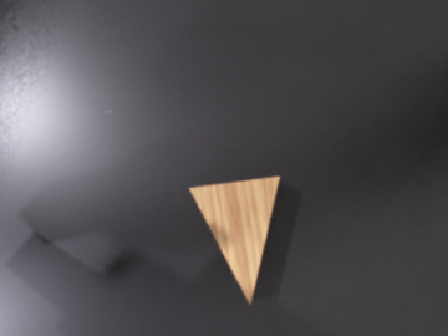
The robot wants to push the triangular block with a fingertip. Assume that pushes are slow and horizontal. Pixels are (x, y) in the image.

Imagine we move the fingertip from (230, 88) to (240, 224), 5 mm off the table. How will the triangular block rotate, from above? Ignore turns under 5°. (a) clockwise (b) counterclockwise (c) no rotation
c
